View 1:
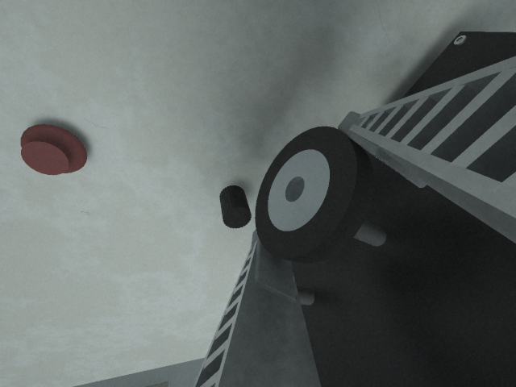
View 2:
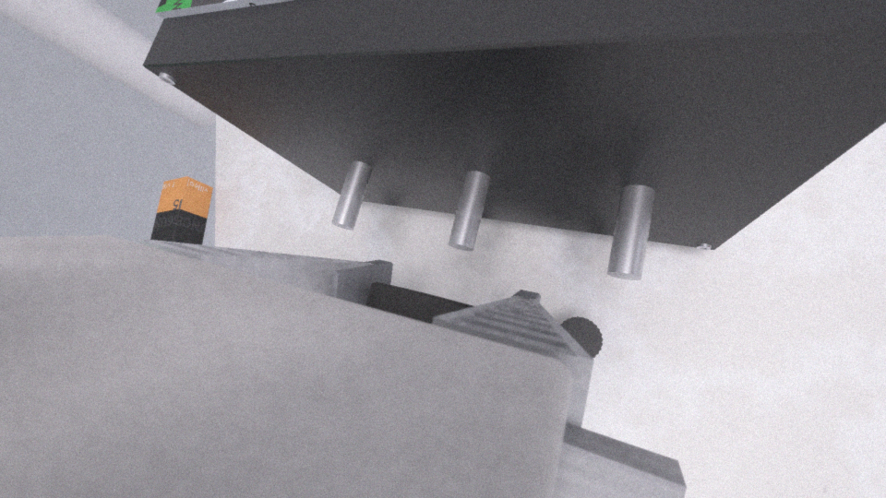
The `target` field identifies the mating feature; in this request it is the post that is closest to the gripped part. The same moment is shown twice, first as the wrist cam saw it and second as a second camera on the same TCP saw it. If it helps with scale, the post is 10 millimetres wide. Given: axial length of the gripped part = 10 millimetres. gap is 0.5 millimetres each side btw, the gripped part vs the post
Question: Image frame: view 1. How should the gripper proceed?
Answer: Shift the gripped part 4 mm toward the bottom of the picture and 1 mm to the near side. Then slide it straight on.
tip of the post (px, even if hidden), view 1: [341, 221]
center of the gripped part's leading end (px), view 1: [312, 197]
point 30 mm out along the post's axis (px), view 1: [294, 200]
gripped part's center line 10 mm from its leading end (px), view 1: [294, 189]
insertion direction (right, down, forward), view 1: [0.81, 0.34, 0.48]
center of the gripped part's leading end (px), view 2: [441, 300]
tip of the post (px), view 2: [460, 247]
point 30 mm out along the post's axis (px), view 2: [440, 325]
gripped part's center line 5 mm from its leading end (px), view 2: [438, 313]
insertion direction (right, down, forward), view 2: [0.25, -0.95, 0.17]
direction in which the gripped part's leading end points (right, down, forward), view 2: [0.25, -0.95, 0.17]
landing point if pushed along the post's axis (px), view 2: [455, 247]
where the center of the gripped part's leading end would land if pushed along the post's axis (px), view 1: [343, 212]
